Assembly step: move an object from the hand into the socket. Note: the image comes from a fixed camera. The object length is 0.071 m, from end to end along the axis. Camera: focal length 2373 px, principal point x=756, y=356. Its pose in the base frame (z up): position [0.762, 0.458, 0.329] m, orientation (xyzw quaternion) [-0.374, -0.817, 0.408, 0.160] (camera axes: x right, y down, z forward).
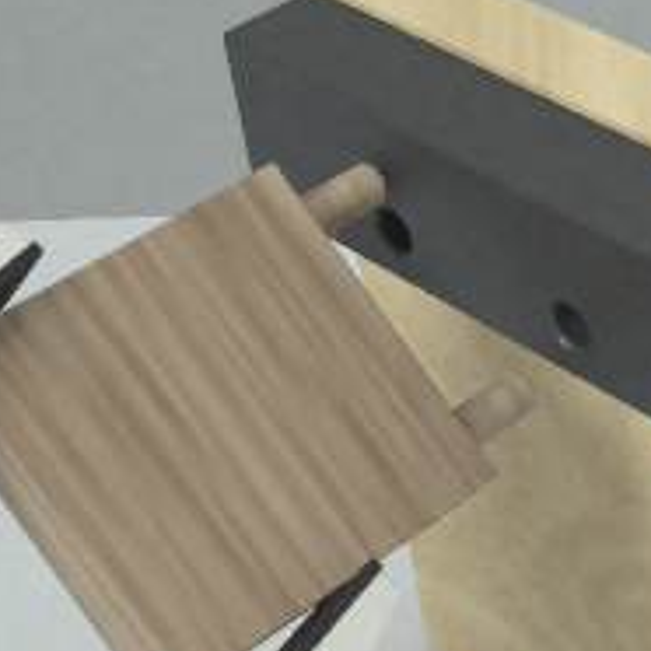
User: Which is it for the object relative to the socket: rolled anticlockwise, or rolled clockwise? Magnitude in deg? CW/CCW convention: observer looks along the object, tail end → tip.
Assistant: Clockwise, 41.5°
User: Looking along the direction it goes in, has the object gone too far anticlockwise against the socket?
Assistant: No
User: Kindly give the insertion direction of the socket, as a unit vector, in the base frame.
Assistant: [-1.00, 0.00, 0.00]
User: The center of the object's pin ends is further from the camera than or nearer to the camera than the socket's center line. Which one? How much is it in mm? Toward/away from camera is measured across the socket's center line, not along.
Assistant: Further, 6.6 mm
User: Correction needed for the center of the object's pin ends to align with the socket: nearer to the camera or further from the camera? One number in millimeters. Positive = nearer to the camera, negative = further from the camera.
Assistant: 6.6
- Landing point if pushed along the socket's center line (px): x=454, y=282
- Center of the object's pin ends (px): x=449, y=285
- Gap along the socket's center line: 1.1 mm
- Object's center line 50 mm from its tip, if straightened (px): x=176, y=455
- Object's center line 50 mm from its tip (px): x=176, y=455
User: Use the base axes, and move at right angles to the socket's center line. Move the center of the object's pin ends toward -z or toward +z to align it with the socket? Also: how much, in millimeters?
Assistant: +z, 3.4 mm
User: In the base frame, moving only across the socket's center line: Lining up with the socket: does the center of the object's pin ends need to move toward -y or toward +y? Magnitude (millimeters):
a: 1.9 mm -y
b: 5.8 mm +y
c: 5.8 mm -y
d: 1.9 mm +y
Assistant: b
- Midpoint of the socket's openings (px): x=478, y=278
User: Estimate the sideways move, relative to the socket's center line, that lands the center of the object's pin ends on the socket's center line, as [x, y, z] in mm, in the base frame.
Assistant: [0.0, 5.8, 3.4]
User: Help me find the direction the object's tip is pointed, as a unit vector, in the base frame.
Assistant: [-1.00, 0.00, 0.00]
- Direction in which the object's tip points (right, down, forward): [0.67, -0.48, 0.57]
